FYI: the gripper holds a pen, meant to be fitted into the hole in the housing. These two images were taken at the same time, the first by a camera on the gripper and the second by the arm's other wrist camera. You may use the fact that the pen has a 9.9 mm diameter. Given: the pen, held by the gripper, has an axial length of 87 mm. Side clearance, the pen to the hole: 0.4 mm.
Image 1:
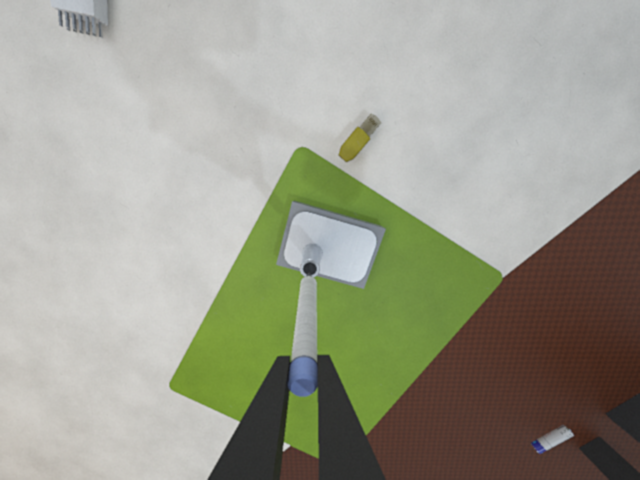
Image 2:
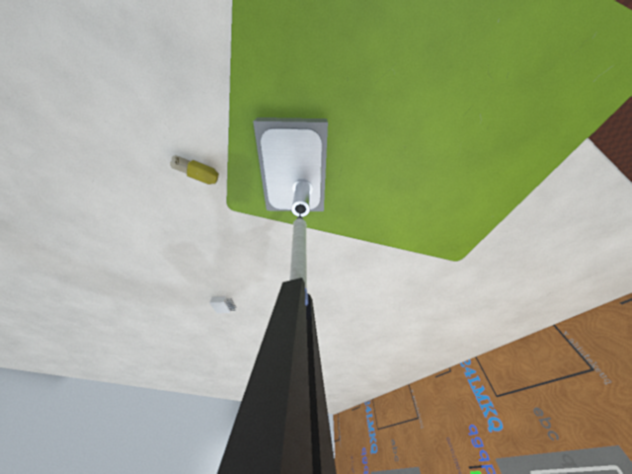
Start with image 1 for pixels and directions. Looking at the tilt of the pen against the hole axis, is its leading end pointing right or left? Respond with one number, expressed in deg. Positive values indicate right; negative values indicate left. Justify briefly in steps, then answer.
Leading end at (309, 273)
50 mm back along its center line: (306, 317)
If it were straight, that would be at (302, 312)
The difference has a component of 4.8 px right
At about 2.05 px/mm, that's 4.8 / 2.05 = 2.3 mm
Its back end leans asin(2.3 / 50) = 3° that way, so its leading end points left
=> -3
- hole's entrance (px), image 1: (309, 268)
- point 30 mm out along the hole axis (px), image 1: (306, 287)
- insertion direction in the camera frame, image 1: [0.02, -0.24, 0.97]
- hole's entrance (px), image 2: (300, 209)
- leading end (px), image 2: (300, 214)
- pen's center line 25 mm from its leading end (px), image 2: (299, 232)
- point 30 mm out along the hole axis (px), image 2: (298, 231)
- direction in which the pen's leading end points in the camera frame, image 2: [-0.04, -0.60, 0.80]
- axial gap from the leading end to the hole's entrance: 7.7 mm
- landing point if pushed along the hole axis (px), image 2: (300, 209)
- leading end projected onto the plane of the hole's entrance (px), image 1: (309, 268)
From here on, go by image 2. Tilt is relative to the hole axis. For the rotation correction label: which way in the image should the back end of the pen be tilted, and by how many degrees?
Left, 2°
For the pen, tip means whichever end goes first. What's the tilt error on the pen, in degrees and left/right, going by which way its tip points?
2° left
